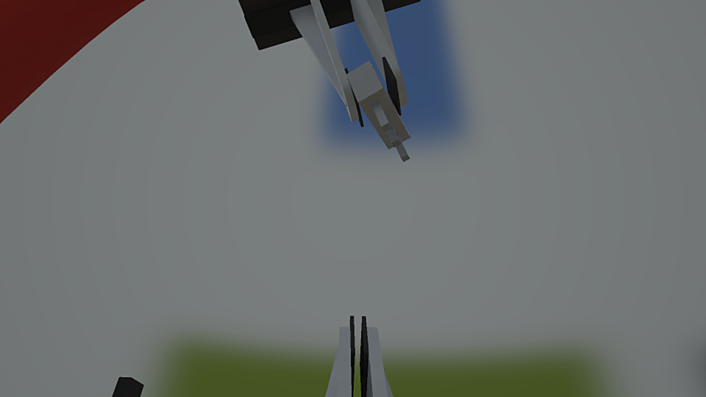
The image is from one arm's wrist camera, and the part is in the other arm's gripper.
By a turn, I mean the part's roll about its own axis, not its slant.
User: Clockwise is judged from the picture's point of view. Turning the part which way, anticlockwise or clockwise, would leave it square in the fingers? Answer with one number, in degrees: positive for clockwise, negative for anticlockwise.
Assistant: 16
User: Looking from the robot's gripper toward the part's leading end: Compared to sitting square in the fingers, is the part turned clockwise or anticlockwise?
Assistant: clockwise
